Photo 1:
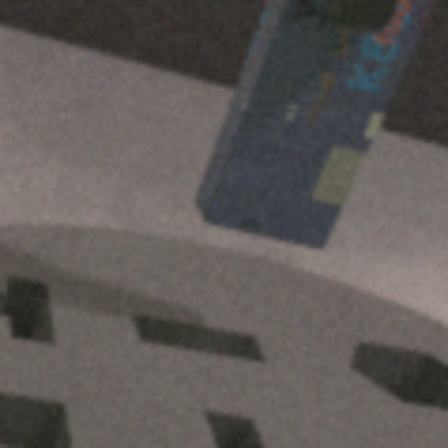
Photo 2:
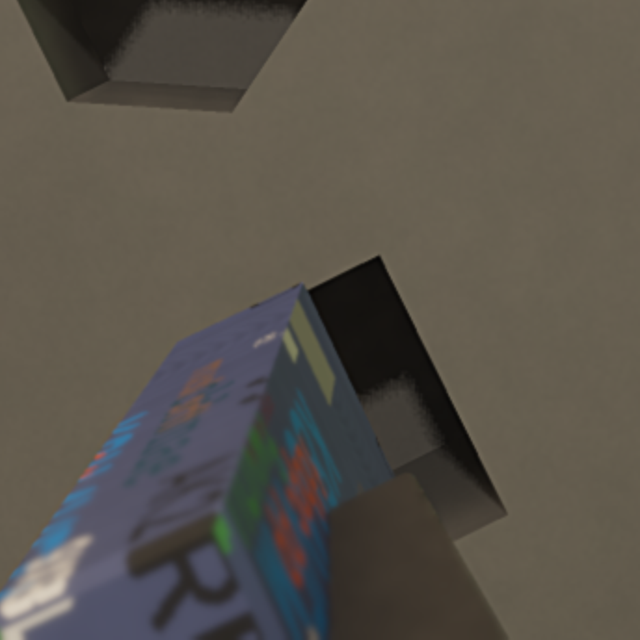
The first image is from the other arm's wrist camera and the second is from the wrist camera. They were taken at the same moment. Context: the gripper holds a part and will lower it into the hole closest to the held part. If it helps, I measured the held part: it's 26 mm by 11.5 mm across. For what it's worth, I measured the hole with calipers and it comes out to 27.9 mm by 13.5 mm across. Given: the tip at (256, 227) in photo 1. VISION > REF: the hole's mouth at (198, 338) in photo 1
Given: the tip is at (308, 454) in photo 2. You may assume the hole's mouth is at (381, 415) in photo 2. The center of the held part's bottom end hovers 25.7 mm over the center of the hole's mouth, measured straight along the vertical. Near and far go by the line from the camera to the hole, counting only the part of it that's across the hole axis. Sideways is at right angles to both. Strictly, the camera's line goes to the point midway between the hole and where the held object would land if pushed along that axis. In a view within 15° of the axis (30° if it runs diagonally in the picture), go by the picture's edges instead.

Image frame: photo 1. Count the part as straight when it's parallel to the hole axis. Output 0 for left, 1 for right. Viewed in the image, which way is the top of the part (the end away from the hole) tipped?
1
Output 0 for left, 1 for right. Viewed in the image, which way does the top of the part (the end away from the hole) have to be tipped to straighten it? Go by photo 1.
0
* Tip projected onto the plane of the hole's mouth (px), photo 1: (219, 333)
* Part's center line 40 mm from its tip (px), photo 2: (279, 601)
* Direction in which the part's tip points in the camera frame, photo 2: [0.04, 0.06, 1.00]
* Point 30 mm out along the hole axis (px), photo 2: (390, 507)
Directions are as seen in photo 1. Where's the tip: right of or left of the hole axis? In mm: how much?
Right, 4 mm
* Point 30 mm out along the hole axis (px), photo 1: (241, 212)
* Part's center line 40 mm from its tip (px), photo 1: (332, 40)
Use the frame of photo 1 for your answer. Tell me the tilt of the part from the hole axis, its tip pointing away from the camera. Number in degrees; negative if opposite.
-1
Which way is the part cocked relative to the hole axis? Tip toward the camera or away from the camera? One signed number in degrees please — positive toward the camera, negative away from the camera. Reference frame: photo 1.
1
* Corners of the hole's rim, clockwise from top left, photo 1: (131, 313), (253, 335), (267, 363), (139, 341)
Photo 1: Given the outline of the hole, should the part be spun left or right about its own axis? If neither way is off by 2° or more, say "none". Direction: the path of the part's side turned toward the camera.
none
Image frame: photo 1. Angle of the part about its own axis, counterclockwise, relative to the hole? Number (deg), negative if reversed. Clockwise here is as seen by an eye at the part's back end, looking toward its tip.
-1
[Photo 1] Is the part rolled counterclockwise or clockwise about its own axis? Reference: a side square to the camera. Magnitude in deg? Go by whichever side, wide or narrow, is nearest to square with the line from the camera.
Counterclockwise, 19°
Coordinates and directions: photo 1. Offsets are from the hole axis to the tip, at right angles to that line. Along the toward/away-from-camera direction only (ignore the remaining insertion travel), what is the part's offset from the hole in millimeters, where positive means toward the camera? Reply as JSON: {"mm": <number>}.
{"mm": -6}
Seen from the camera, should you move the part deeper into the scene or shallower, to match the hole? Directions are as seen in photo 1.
Shallower
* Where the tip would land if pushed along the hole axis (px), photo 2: (312, 383)
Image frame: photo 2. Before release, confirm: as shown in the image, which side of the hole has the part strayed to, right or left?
Left
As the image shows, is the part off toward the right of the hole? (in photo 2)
No
